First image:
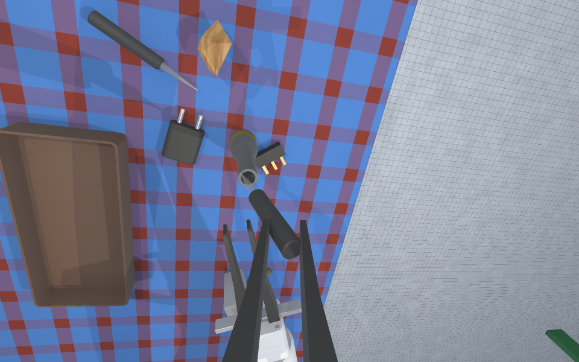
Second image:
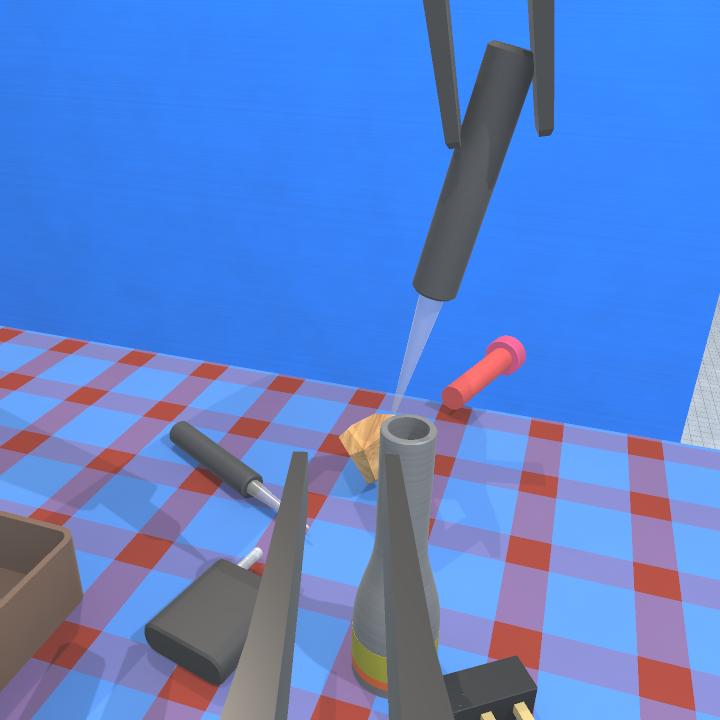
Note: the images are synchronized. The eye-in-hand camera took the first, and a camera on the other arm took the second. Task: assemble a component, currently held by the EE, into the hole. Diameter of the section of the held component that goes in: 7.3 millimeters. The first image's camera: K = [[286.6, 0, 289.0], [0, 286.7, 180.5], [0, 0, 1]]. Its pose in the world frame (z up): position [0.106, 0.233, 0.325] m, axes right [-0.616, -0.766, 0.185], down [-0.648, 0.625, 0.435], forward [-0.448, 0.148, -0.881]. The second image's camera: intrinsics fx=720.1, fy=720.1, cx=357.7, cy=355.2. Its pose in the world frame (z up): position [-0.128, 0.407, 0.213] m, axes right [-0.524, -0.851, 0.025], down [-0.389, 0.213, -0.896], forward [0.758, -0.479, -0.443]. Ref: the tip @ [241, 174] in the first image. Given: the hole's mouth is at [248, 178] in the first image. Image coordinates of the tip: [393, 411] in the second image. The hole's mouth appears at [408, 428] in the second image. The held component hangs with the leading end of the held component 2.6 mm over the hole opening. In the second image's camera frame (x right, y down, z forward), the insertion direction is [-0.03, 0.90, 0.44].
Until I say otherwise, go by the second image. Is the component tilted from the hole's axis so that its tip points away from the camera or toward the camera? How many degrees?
away, 0.8°

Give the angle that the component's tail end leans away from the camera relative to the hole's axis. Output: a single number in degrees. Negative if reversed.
-0.8

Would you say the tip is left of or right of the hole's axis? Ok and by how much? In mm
left, 4.8 mm

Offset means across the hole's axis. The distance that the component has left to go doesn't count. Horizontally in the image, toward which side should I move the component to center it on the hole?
The right.

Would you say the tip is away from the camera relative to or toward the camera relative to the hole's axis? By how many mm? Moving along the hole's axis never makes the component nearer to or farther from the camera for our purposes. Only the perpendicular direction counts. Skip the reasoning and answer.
away, 4.9 mm

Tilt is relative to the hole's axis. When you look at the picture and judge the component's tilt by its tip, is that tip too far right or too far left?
The tip is too far left.

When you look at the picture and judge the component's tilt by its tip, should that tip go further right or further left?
The tip should go further right.
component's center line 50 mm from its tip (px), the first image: [260, 202]
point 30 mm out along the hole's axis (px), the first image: [250, 194]
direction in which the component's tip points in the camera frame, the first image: [-0.40, -0.41, 0.82]
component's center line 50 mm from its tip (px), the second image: [443, 260]
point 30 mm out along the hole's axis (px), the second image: [414, 337]
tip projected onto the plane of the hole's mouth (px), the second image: [393, 418]
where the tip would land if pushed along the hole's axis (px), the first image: [241, 173]
